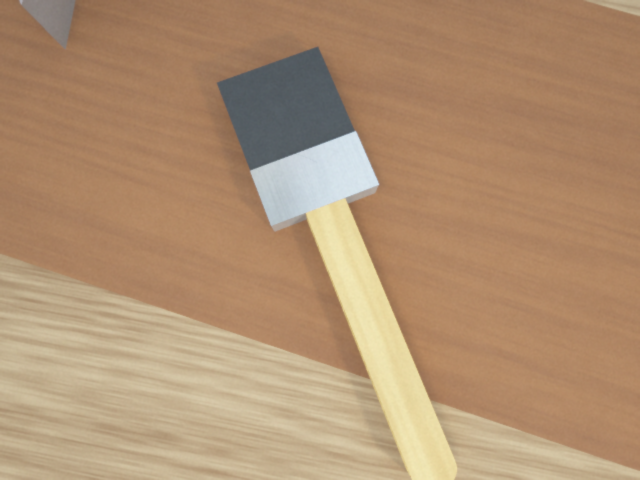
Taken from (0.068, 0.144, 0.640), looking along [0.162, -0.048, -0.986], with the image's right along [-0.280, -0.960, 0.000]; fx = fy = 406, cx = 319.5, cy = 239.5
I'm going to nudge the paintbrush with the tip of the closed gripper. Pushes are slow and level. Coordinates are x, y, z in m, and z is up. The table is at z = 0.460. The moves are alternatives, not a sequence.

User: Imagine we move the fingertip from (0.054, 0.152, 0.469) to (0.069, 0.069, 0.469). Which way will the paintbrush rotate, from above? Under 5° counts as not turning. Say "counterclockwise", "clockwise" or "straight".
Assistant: counterclockwise

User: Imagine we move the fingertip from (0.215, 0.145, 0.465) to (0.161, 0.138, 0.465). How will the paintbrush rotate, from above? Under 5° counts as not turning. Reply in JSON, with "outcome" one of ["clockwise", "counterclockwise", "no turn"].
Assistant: {"outcome": "no turn"}

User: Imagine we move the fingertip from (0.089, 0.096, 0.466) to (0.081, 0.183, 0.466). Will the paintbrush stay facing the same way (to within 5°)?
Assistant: No.

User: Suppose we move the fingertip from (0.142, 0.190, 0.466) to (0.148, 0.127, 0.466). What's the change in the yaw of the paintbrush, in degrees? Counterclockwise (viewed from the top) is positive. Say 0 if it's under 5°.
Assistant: -20

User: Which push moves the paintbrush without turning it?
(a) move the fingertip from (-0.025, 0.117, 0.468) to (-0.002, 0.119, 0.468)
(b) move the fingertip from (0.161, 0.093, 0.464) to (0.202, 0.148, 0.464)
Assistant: (a)
